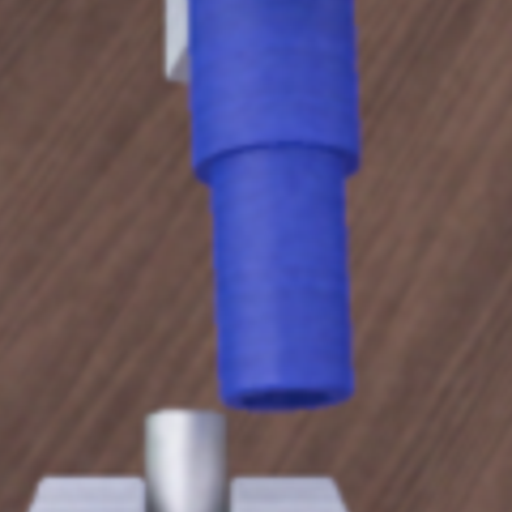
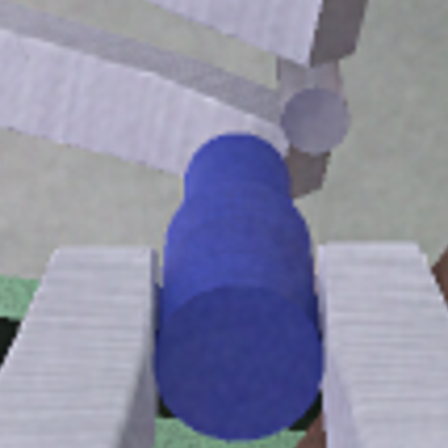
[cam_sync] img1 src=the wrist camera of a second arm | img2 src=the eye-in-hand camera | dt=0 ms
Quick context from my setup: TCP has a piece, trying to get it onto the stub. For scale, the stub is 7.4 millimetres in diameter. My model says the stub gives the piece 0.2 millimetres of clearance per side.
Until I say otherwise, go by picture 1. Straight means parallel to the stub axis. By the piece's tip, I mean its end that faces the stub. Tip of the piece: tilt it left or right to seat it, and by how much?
Left by 2.1°
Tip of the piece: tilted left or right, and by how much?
Right by 2.1°
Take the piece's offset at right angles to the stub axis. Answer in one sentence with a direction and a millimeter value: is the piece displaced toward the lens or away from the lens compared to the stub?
It is displaced 7 mm toward the lens.
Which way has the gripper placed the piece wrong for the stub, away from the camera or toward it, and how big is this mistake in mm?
Toward the camera, 7 mm.
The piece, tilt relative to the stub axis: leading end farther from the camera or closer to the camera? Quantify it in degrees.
Farther, 0.7°
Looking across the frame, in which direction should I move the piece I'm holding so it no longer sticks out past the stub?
To the left.
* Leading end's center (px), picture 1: (286, 400)
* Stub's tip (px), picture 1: (187, 418)
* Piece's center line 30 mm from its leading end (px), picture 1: (272, 58)
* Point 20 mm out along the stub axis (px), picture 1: (187, 199)
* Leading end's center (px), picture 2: (237, 182)
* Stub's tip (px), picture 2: (315, 120)
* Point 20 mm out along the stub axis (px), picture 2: (324, 190)
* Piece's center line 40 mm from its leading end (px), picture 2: (238, 333)
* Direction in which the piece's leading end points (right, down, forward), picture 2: [-0.03, -0.39, 0.92]
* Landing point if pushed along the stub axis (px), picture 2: (237, 181)
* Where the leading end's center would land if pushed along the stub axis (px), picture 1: (286, 404)
